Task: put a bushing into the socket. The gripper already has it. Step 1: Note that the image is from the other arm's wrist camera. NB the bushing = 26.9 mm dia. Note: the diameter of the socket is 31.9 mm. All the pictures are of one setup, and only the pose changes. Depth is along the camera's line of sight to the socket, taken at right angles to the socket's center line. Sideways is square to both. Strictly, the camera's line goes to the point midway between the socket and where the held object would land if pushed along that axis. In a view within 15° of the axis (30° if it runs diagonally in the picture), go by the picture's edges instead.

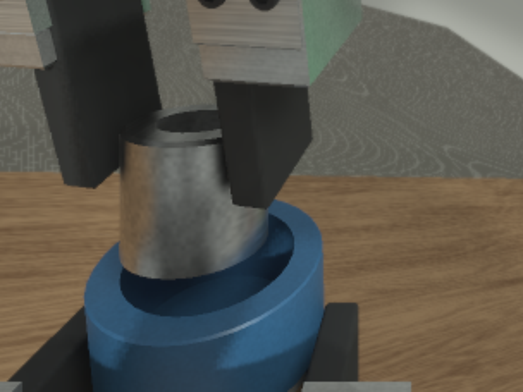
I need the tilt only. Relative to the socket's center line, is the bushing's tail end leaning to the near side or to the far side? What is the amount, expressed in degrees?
far side, 6°
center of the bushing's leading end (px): (197, 239)
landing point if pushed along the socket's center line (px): (198, 254)

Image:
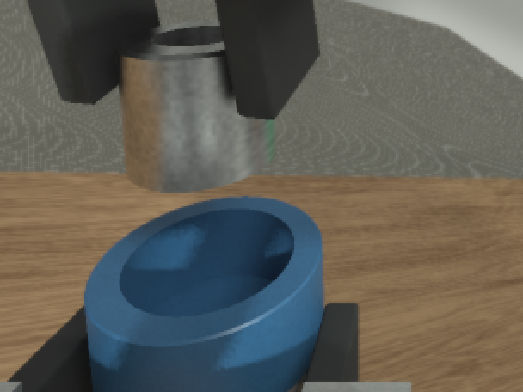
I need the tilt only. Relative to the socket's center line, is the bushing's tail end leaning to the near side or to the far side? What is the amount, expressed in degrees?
0°
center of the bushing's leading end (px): (205, 154)
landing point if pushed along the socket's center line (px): (211, 254)

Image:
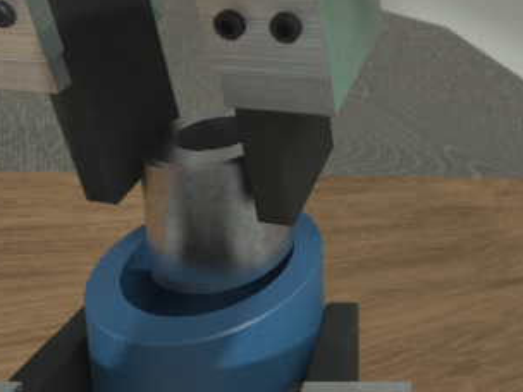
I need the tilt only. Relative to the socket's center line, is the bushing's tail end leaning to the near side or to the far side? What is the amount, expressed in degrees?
far side, 1°
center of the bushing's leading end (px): (225, 244)
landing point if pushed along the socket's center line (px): (225, 252)

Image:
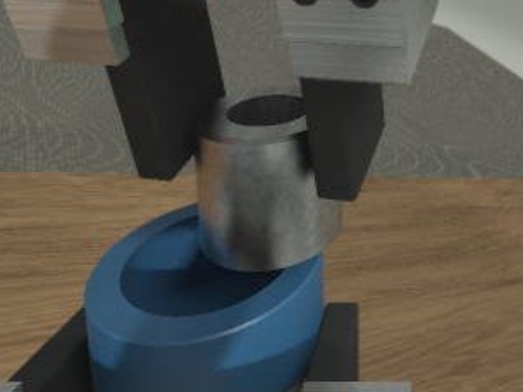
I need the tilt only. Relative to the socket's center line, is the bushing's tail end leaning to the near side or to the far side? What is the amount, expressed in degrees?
0°
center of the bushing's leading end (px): (273, 224)
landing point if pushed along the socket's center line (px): (275, 254)

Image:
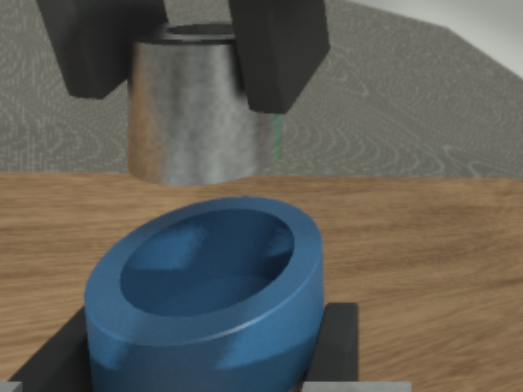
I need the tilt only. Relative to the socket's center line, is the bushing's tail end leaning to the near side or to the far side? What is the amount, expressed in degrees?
far side, 5°
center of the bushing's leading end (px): (209, 154)
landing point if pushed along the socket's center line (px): (215, 264)

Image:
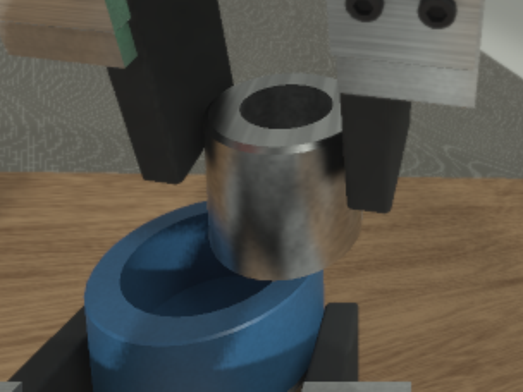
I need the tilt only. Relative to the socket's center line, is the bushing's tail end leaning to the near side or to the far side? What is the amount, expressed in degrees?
near side, 7°
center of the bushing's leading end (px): (288, 221)
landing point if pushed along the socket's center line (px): (290, 277)

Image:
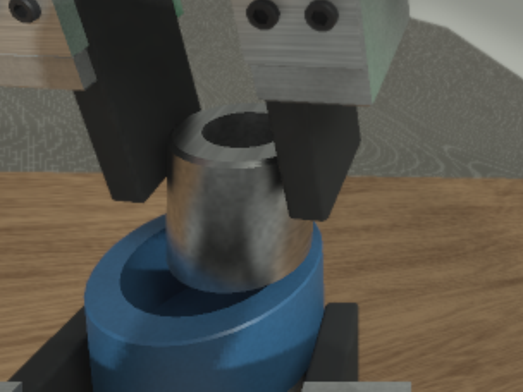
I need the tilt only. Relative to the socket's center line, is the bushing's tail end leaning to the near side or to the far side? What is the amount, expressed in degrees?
near side, 2°
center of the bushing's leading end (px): (241, 242)
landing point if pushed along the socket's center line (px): (242, 257)

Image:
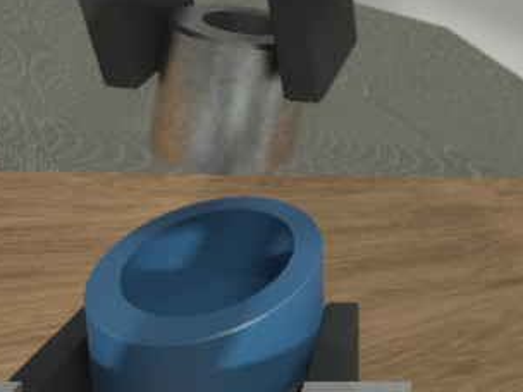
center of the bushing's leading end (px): (225, 139)
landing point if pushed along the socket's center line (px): (231, 249)
